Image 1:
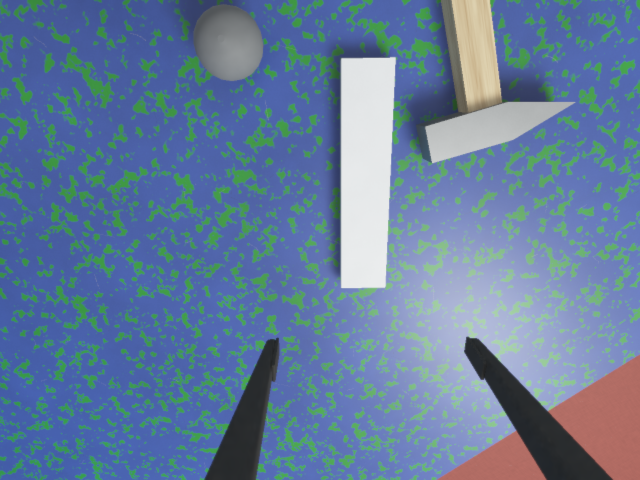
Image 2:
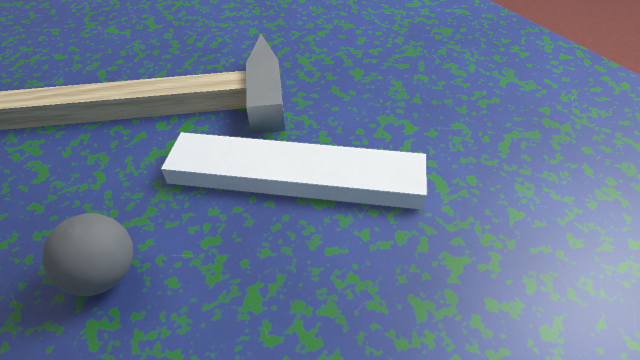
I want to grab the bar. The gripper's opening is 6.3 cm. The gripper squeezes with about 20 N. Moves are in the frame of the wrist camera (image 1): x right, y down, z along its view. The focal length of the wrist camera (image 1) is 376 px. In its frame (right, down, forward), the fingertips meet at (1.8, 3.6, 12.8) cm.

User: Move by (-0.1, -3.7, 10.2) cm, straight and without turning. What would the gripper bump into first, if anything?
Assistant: Nothing
